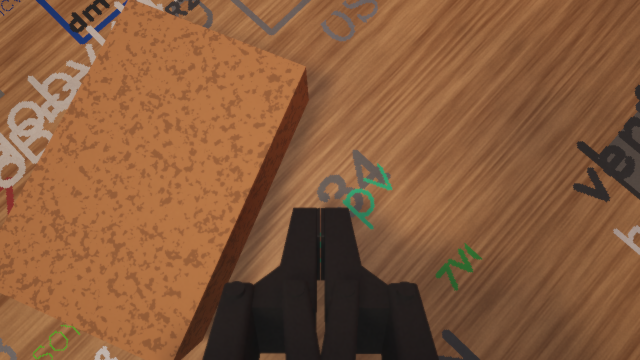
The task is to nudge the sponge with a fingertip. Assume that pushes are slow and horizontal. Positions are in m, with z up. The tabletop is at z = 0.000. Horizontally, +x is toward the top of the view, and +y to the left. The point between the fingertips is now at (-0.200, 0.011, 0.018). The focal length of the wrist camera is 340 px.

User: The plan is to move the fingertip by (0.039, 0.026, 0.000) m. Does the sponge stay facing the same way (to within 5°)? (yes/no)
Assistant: no

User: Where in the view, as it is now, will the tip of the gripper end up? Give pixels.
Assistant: (251, 125)

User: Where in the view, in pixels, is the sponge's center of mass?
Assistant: (167, 175)

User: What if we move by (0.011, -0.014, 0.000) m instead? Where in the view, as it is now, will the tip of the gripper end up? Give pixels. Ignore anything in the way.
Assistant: (359, 200)

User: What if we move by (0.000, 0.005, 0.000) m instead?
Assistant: (308, 229)

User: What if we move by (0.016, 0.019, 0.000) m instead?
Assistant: (270, 185)

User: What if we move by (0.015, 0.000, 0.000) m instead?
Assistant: (320, 187)
